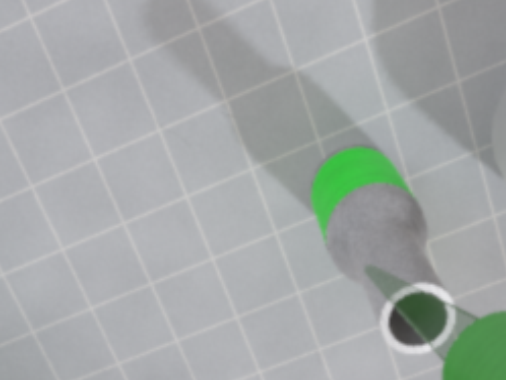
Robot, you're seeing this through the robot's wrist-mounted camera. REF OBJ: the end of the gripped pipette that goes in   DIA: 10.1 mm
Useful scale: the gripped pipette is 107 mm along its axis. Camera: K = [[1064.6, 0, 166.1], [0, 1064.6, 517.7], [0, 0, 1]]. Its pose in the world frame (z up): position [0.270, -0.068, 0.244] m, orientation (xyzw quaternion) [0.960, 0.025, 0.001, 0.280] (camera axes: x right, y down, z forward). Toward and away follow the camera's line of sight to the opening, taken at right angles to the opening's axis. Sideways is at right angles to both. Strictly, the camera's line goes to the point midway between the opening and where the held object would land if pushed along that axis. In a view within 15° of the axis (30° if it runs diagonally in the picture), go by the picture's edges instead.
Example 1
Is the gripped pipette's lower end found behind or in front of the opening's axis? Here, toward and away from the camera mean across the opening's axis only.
in front
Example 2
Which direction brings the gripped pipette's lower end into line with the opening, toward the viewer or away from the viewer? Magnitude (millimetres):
17.4 mm away
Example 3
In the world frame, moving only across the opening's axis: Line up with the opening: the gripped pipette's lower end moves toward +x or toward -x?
+x
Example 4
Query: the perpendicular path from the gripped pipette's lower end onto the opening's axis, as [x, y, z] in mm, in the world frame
[12.8, -12.5, 0.0]
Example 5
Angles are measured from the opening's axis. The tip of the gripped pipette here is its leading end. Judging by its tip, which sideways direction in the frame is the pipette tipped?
Left
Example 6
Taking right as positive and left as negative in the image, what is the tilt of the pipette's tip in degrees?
-16°
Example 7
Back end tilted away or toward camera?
away
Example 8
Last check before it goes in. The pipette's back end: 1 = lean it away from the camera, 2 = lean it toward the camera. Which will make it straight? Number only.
2
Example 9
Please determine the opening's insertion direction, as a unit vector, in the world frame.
[0.00, 0.00, -1.00]
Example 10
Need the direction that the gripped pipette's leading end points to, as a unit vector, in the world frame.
[-0.35, 0.04, -0.93]
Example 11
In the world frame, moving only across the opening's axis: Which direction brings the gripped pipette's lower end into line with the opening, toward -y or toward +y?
-y
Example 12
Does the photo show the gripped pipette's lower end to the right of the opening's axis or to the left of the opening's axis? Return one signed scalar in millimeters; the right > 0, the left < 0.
-4.2
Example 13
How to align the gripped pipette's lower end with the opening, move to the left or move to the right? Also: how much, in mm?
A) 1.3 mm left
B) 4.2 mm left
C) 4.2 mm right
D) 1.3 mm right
C
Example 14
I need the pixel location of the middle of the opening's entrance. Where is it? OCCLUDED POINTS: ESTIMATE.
(417, 319)
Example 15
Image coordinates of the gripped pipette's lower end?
(369, 269)
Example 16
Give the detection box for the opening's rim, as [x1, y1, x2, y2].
[388, 291, 447, 346]
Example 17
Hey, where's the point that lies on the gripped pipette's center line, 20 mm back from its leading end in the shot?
(426, 313)
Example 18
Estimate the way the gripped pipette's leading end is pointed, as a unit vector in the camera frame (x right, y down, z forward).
[-0.34, -0.55, 0.76]
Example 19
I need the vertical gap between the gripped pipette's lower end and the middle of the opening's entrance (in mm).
8.7
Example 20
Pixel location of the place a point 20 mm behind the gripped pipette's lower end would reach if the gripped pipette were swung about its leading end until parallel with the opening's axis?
(386, 310)
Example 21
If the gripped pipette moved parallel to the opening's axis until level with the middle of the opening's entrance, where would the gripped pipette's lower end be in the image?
(362, 253)
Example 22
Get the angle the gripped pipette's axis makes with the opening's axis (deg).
21
